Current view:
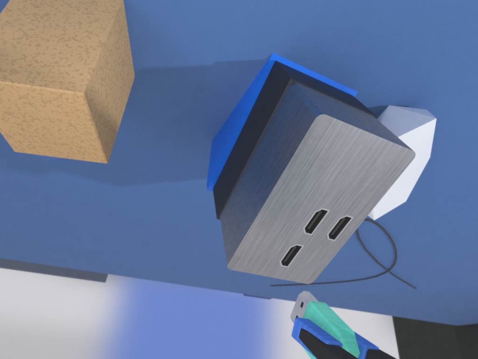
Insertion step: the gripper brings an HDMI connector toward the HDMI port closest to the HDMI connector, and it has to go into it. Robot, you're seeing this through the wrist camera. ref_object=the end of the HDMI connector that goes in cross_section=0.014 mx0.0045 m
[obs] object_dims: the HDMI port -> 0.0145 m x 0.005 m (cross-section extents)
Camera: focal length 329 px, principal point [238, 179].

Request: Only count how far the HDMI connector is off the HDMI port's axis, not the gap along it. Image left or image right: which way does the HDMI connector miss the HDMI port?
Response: Image left

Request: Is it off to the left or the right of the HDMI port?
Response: left

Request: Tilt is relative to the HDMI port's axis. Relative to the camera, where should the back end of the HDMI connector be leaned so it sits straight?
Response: Away from the camera

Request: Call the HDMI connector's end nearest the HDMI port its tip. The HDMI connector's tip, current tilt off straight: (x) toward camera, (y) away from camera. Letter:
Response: y

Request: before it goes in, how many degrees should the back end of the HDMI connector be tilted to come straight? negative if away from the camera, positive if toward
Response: -15°

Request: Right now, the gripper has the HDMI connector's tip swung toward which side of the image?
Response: Left

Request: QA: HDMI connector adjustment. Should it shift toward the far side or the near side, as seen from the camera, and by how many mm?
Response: Far side, 3.9 mm

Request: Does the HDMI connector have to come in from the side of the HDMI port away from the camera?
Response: No

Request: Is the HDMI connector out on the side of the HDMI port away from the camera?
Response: No
